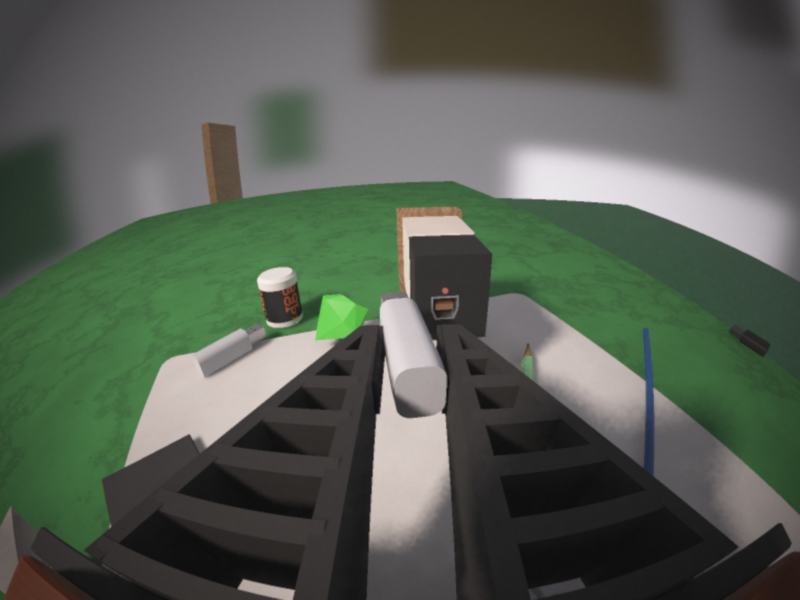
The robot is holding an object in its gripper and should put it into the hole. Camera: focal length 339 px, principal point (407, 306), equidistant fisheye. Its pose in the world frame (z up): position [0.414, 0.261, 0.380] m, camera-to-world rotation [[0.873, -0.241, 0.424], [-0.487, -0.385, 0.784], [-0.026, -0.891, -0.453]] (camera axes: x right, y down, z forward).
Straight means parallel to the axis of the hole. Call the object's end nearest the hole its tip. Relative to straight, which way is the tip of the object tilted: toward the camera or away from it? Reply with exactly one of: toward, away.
away
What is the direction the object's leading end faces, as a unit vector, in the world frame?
[0.35, 0.93, -0.06]
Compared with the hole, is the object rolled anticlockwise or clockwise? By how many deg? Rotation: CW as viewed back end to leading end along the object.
clockwise, 1°
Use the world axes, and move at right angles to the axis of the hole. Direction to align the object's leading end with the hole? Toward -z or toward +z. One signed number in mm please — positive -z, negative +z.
+7.5
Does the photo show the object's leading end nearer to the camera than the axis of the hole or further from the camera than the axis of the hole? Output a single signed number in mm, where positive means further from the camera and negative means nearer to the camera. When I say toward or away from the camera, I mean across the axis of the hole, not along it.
-10.9
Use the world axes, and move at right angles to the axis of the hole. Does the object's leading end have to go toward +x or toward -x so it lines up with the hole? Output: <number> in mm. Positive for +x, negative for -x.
+16.4
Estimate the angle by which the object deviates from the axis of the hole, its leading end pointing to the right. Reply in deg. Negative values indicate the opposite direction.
-5
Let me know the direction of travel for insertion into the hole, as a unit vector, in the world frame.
[0.42, 0.91, 0.00]
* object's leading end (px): (394, 303)
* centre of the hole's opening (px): (444, 307)
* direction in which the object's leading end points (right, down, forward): [-0.15, -0.39, 0.91]
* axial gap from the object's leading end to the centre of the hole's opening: 9.2 mm
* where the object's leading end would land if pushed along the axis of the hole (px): (393, 291)
